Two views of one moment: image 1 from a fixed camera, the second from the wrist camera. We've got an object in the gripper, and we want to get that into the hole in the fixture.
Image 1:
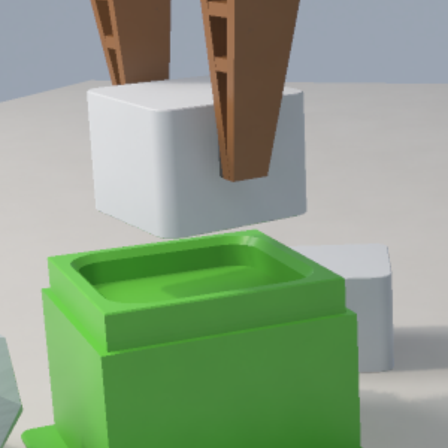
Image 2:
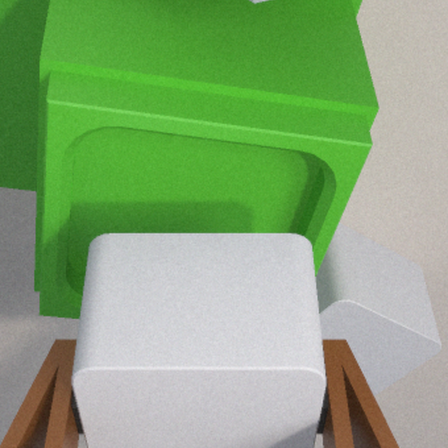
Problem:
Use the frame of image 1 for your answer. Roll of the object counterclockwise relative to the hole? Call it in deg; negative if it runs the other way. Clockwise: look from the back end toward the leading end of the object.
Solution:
11
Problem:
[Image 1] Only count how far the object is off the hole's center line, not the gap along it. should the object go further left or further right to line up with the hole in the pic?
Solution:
further left
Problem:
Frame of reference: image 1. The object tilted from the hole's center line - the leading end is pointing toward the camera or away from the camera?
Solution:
Away
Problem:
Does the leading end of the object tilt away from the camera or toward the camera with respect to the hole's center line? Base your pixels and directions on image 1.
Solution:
Away
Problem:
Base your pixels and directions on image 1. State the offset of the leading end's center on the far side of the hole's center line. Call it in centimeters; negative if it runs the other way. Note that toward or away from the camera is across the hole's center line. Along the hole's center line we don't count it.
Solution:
0.5
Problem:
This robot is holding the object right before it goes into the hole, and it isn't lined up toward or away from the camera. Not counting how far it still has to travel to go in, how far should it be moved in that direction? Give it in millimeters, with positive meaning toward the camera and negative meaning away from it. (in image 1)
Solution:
+5 mm
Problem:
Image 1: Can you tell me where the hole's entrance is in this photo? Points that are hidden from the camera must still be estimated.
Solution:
(189, 266)
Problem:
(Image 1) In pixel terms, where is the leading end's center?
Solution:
(200, 210)
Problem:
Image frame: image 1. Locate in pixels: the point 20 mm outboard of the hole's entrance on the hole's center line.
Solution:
(184, 189)
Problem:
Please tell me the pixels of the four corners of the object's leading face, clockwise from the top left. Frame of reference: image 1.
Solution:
(90, 207), (228, 184), (313, 213), (166, 241)
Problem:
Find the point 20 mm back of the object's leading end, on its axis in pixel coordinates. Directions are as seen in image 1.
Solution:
(196, 133)
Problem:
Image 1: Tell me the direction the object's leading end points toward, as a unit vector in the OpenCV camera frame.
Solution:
[0.02, 0.96, 0.30]
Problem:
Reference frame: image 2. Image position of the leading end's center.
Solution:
(201, 306)
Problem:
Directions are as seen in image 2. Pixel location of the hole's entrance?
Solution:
(188, 240)
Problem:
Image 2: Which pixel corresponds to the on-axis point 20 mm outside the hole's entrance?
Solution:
(189, 314)
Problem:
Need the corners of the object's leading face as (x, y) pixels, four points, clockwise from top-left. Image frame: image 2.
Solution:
(86, 232), (314, 232), (296, 366), (109, 366)
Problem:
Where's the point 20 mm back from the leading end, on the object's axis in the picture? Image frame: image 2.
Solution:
(200, 387)
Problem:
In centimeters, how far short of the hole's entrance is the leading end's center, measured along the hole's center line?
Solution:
1.3 cm
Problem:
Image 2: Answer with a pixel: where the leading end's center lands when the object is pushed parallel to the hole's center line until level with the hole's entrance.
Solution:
(200, 258)
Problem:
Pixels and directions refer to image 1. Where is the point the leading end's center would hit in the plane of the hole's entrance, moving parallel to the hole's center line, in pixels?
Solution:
(203, 260)
